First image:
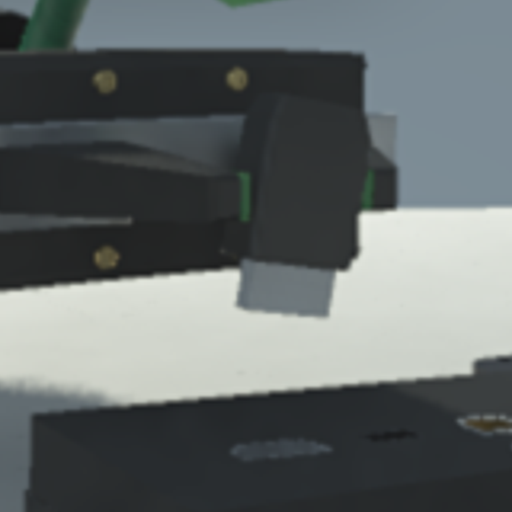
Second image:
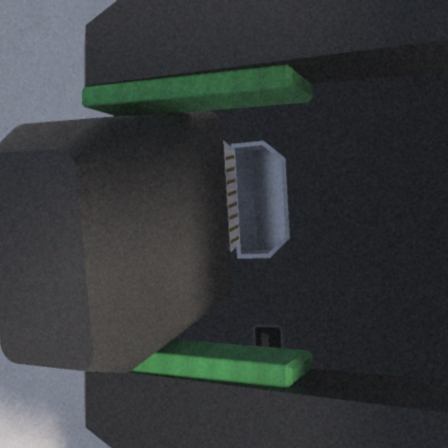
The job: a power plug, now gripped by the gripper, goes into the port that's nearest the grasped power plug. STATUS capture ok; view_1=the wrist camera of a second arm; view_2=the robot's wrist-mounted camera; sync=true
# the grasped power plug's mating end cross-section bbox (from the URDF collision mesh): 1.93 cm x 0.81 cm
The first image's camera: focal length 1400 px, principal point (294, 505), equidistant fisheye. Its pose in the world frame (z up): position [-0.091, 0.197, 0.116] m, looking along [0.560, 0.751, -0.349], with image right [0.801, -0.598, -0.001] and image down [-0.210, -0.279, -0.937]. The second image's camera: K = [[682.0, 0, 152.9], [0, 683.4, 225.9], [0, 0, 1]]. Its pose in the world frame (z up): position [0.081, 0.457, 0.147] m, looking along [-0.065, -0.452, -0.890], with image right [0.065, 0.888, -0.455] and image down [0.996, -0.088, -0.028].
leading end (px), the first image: (278, 311)
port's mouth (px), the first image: (277, 449)
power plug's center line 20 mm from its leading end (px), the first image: (294, 213)
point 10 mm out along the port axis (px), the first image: (280, 401)
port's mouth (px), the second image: (260, 199)
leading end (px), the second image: (211, 197)
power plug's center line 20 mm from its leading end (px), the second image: (149, 219)
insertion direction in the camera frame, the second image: [0.45, -0.05, 0.89]
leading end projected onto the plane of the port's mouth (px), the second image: (269, 195)
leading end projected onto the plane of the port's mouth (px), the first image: (269, 447)
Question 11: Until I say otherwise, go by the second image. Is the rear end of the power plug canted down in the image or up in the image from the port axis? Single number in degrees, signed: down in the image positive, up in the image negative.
6.8
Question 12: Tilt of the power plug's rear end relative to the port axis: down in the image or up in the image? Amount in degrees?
6.8° down
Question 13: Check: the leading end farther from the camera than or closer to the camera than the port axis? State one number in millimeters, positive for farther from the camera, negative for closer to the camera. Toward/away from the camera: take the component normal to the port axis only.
-1.8
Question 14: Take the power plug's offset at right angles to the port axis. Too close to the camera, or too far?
Too close.
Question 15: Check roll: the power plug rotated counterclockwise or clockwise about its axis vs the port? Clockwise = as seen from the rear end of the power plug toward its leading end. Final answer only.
clockwise
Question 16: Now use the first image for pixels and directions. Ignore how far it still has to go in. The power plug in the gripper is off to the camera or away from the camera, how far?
Away from the camera, 1.0 mm.
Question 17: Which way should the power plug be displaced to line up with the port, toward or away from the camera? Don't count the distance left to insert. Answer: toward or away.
toward
